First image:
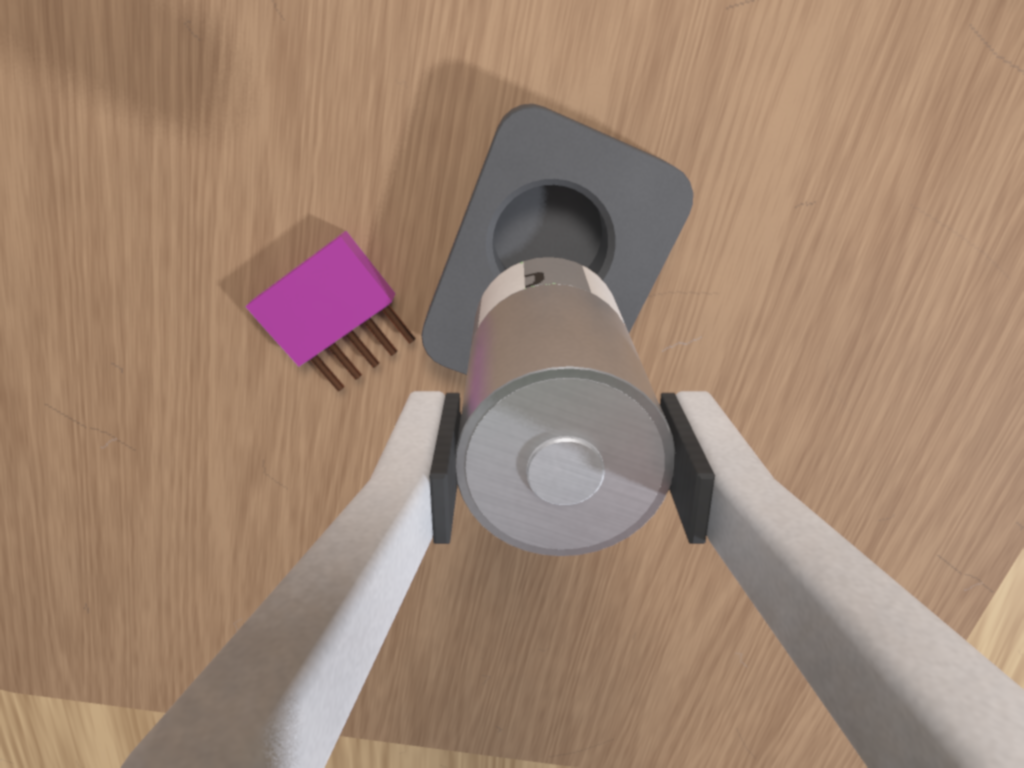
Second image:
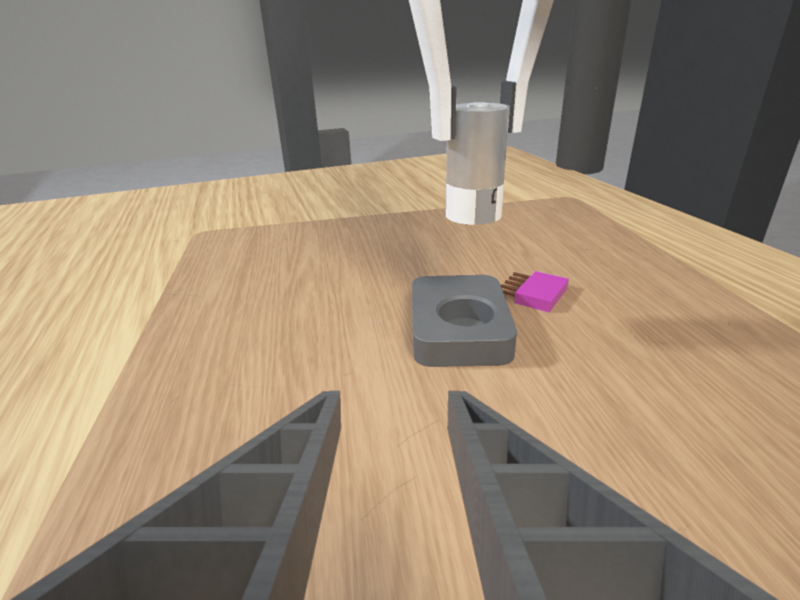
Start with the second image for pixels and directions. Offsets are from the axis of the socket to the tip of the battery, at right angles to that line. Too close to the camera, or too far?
Too far.

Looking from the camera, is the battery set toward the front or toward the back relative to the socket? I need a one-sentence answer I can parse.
It is set toward the back.

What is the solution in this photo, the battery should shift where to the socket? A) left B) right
A

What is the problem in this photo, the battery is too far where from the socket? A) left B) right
B

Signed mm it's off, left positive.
-1.7 mm
